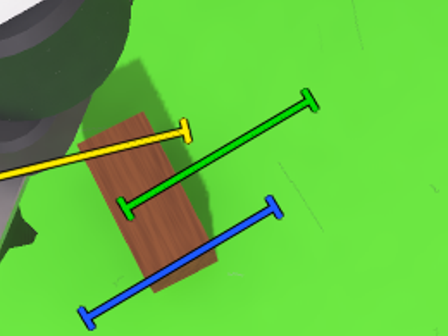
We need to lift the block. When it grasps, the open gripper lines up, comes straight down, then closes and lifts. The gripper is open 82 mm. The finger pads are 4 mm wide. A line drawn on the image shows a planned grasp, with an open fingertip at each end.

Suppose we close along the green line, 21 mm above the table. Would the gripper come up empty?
Yes.
